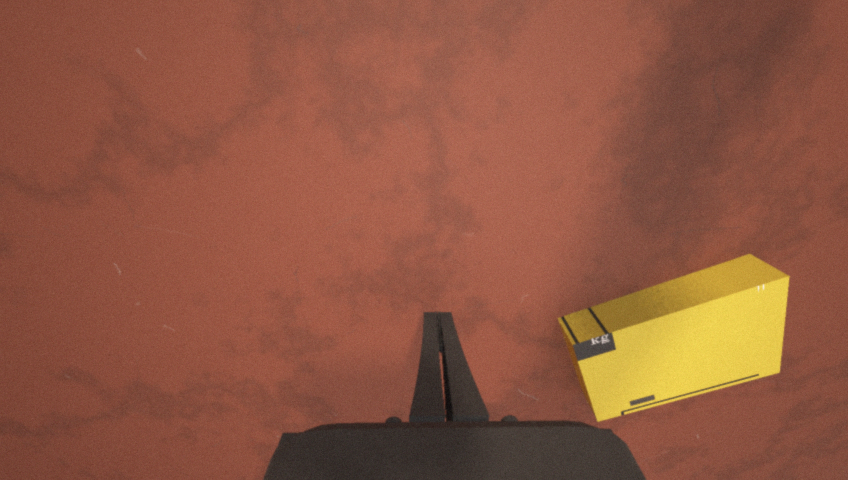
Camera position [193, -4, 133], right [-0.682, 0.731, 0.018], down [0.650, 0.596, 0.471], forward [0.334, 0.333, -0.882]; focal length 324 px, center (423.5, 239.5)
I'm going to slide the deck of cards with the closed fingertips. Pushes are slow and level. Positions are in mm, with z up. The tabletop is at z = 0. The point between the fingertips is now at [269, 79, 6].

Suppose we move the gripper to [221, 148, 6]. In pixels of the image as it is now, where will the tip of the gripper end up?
[593, 331]

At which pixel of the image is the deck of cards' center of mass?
[667, 345]

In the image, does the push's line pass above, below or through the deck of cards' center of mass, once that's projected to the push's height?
Through it

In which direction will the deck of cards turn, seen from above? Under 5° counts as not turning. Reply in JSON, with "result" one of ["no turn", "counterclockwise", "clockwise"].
{"result": "no turn"}

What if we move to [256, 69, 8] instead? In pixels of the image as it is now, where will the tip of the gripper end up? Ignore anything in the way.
[441, 292]

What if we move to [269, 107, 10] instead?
[476, 349]
